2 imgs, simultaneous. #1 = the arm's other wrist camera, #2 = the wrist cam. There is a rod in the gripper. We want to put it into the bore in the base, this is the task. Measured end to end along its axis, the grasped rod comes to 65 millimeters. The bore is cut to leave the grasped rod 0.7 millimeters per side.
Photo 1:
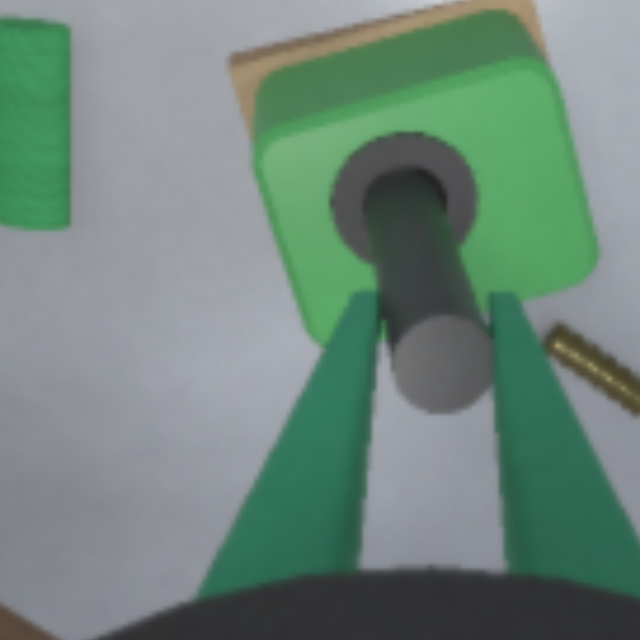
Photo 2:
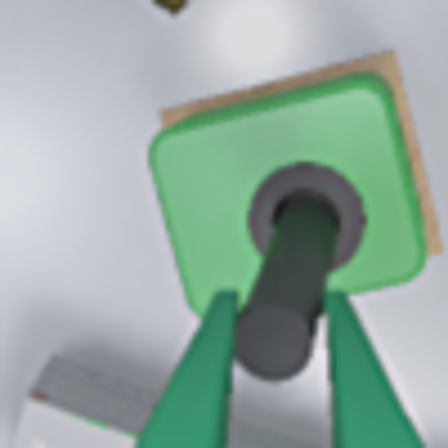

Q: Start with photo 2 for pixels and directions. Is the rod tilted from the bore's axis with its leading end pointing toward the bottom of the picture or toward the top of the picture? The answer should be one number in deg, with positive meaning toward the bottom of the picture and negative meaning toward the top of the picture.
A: -6
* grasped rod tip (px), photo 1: (402, 208)
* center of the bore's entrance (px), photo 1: (405, 204)
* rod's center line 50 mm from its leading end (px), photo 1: (432, 319)
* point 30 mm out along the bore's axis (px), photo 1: (422, 280)
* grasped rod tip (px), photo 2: (308, 227)
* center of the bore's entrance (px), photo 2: (305, 221)
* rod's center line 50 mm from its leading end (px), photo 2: (282, 311)
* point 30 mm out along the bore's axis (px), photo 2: (291, 252)
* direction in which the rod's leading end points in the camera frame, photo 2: [0.13, -0.18, 0.97]
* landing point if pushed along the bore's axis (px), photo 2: (309, 225)
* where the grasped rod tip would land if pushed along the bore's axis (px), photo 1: (400, 201)
